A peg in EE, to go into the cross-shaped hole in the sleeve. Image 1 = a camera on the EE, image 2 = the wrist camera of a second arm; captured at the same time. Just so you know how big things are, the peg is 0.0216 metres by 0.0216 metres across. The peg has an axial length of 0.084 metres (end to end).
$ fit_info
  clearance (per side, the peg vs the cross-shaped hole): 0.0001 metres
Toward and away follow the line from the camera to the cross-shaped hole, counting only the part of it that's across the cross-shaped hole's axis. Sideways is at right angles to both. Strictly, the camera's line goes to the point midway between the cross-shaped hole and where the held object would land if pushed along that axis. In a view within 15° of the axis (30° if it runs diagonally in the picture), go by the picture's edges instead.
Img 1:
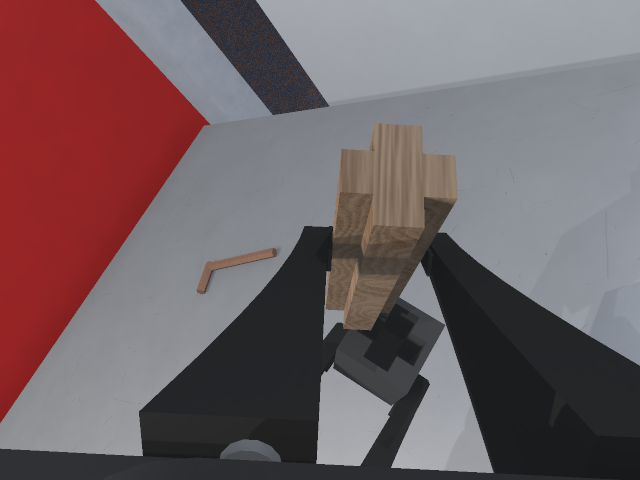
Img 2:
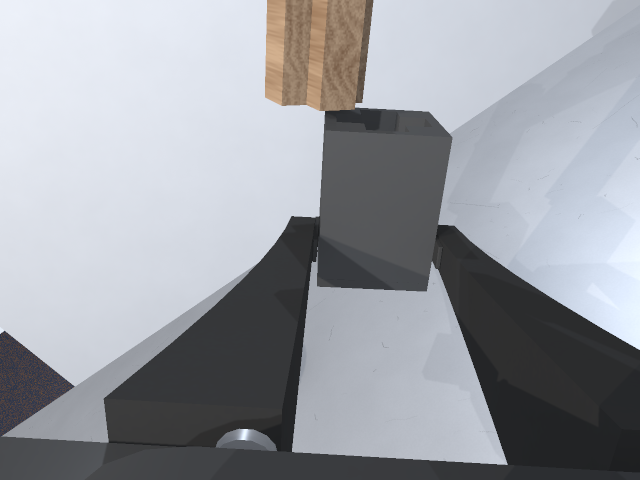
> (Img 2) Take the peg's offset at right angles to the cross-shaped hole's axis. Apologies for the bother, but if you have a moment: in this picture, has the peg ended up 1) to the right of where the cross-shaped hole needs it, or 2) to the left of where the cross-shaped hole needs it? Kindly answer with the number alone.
2
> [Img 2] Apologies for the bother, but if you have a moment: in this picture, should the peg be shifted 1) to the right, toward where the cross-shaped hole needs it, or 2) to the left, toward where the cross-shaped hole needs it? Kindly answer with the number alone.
1
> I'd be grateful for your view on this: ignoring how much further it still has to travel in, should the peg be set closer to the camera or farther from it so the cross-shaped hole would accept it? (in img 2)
closer
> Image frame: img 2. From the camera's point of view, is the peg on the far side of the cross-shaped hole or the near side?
The far side
